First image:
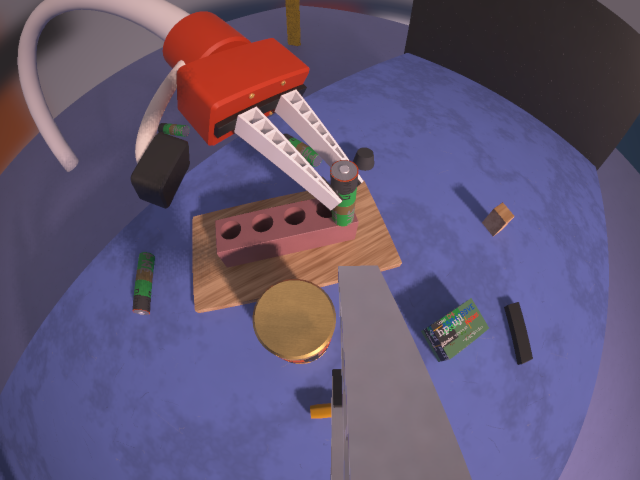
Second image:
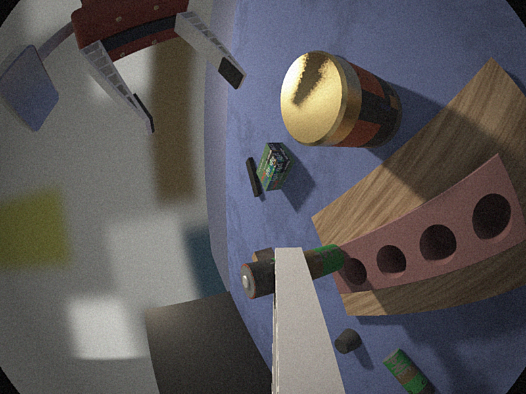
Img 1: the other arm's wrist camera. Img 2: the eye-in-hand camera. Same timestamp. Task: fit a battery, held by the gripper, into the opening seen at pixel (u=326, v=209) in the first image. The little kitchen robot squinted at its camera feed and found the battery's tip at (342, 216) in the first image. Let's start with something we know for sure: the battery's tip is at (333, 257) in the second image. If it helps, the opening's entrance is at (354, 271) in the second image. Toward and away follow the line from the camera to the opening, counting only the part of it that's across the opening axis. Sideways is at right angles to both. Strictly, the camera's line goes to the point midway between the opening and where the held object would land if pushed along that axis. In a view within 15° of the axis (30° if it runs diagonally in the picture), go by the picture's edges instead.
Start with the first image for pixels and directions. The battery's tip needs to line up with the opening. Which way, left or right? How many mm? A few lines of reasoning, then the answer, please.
Tip at (342, 216), opening at (326, 209)
Gap along the axis ≈ 3.9 mm
Pushed straight in, it lands at (342, 219)
Its miss has a component of 16.8 px right
Scale that way ≈ 1.02 px/mm
Offset = 16.8 / 1.02 = 16.5 mm
So: left, 16.5 mm

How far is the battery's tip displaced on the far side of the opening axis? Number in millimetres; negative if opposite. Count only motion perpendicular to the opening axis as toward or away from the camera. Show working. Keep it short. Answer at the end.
The first image: tip at (342, 216), opening at (326, 209)
The second image: tip at (333, 257), opening at (354, 271)
Let g be the gap along the axis, d the offset away from the first image's camera, and s the offset to the right in the first image
s ≈ 16.5 mm
In the first image it looks -6.7 mm out along the axis: 0.6 g + 0.8 d - 0.04 s = -6.7
In the second image it looks -17.9 mm across the axis (down is positive): 0.83 d - 0.56 s = -17.9
Solving: g = 3.8 mm, d = -10.4 mm
So: -10.4

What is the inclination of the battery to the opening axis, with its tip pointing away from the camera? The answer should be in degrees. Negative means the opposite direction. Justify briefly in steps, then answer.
Tip at (342, 216)
50 mm back along its center line: (343, 186)
If it were straight, that would be at (347, 181)
The difference has a component of 5.1 px closer to the camera
At about 0.91 px/mm, that's 5.1 / 0.91 = 5.6 mm
Its tail end leans asin(5.6 / 50) = 6° that way, so its tip points farther from the camera
So: 6

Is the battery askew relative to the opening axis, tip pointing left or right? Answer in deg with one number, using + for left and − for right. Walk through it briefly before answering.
Tip at (342, 216)
50 mm back along its center line: (343, 186)
If it were straight, that would be at (347, 181)
The difference has a component of 3.5 px left
At about 1.25 px/mm, that's 3.5 / 1.25 = 2.8 mm
Its tail end leans asin(2.8 / 50) = 3° that way, so its tip points right
So: -3
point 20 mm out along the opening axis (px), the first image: (327, 196)
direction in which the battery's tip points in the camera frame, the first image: [0.06, 0.41, 0.91]
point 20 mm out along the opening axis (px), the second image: (335, 283)
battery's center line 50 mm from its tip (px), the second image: (277, 274)
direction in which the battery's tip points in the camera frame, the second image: [0.88, -0.03, 0.47]
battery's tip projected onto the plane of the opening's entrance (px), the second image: (337, 255)
